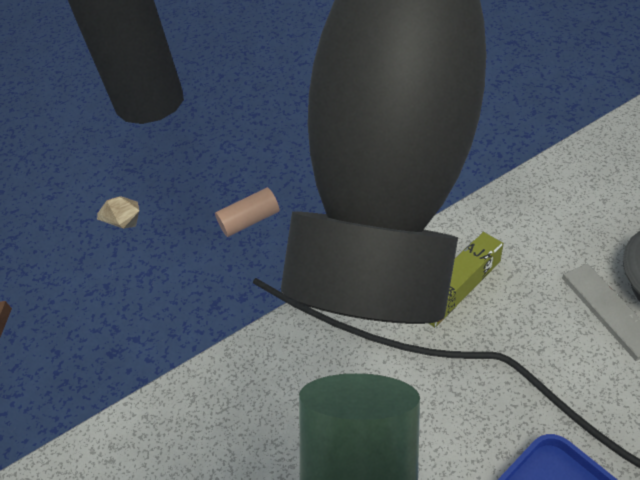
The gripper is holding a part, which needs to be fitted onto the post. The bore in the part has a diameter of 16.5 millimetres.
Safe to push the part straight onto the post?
No. Swing the part's tail end 8 degrees left and 4 degrees towards the camera, pivoting on its leading end. Then push it straight on.
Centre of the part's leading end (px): (361, 303)
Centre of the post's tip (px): (359, 394)
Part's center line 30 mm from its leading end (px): (400, 58)
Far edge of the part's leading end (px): (361, 290)
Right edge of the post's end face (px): (419, 395)
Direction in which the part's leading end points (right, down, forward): [-0.15, 0.98, 0.09]
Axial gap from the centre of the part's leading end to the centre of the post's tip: 1.2 cm
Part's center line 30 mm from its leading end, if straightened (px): (364, 52)
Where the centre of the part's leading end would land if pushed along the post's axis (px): (361, 395)
